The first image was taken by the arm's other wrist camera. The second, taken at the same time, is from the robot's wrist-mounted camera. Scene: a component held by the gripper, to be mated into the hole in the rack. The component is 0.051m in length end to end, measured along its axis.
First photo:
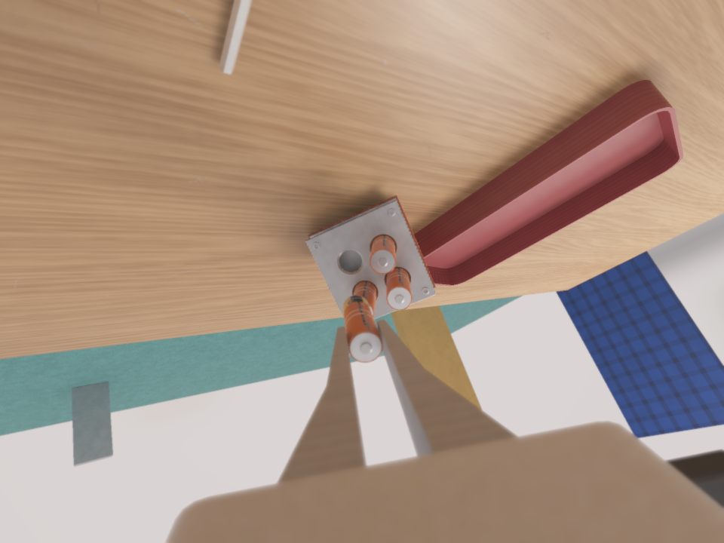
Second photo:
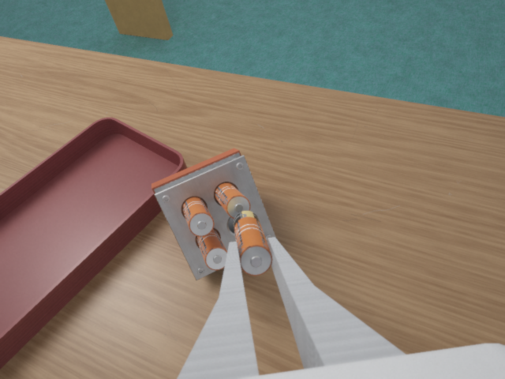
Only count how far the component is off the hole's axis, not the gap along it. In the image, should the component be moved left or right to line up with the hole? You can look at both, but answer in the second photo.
Right
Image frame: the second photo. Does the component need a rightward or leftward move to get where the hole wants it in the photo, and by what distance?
Rightward, 6.1 mm
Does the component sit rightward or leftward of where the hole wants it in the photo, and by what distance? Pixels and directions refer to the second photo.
Leftward, 6.1 mm
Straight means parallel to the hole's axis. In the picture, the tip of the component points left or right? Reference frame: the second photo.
right
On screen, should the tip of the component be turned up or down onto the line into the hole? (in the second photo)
down
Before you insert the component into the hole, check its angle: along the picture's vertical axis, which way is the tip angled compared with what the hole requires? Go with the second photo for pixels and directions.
Up
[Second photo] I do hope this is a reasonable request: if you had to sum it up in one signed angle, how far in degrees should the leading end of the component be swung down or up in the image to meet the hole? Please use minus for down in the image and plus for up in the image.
-1.8°
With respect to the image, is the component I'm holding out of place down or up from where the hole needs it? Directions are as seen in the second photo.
up
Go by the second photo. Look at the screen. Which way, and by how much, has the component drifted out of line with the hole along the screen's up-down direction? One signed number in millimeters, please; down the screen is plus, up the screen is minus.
-14.5 mm
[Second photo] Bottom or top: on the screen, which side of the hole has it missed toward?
top
